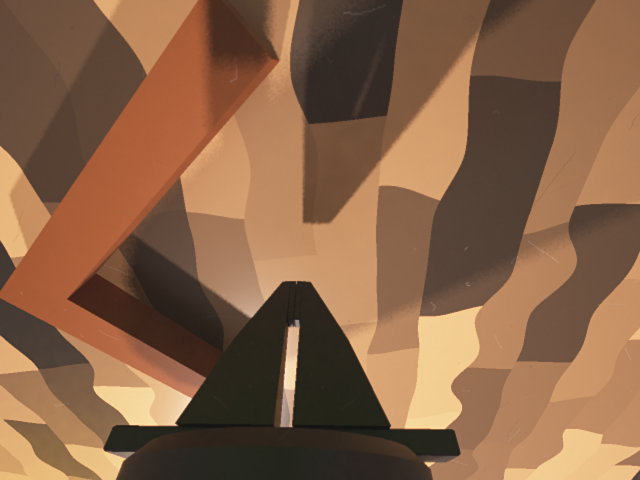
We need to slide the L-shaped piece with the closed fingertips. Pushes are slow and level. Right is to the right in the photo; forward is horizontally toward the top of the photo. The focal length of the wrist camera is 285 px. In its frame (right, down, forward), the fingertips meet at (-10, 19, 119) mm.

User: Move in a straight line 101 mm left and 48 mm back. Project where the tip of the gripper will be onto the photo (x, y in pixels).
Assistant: (102, 359)

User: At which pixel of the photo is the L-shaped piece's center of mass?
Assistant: (139, 266)

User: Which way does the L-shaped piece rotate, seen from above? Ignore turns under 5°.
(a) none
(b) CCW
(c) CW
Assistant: c

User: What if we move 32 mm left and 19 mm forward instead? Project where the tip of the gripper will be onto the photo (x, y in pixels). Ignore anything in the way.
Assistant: (211, 244)

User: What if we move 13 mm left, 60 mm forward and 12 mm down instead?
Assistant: (256, 129)
